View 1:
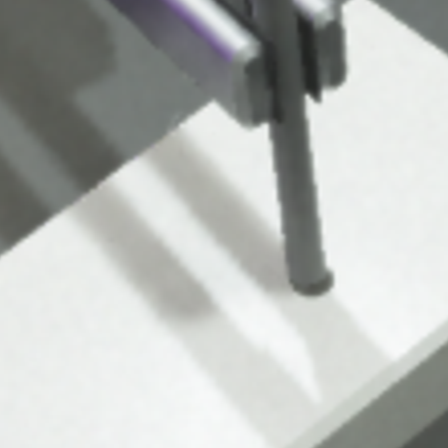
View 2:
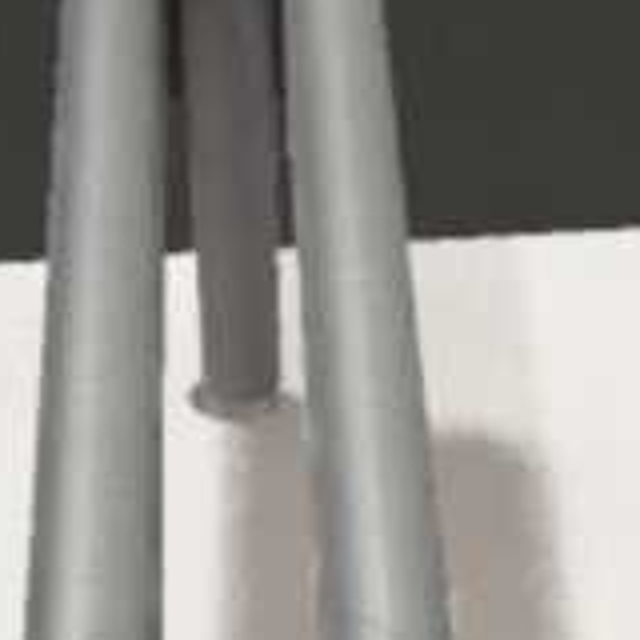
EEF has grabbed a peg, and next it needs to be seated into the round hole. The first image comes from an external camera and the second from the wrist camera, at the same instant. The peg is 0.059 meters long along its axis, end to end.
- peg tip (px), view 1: (307, 271)
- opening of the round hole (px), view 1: (313, 280)
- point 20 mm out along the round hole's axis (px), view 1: (297, 190)
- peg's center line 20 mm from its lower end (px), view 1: (294, 169)
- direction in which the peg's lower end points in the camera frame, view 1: [-0.02, 0.69, 0.73]
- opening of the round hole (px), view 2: (234, 396)
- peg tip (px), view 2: (242, 378)
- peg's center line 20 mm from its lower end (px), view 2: (232, 149)
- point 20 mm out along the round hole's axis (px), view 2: (246, 155)
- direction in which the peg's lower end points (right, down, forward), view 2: [0.02, 0.89, 0.46]
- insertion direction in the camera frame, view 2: [-0.06, 0.92, 0.38]
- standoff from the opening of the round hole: 1.9 mm
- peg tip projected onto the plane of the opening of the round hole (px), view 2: (240, 400)
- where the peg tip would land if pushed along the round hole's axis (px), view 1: (308, 279)
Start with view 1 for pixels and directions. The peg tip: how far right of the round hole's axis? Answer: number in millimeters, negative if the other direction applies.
-0.7
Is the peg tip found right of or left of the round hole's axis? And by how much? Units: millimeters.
0.7 mm left
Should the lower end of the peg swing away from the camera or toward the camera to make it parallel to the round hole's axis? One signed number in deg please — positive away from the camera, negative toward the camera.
7
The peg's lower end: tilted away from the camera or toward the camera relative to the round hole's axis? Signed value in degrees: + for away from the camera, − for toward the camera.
-7
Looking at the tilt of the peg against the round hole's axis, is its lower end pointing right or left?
left
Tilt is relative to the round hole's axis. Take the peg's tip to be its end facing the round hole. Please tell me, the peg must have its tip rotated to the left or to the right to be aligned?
To the right.
